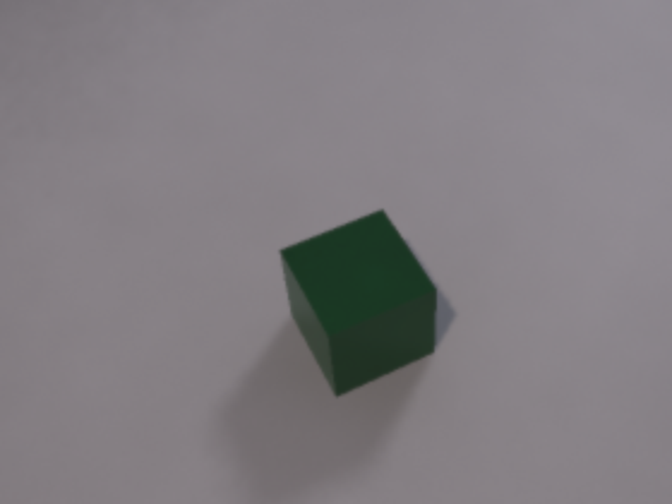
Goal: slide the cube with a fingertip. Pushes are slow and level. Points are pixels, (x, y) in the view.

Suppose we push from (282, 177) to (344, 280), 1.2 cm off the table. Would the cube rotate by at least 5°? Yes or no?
No
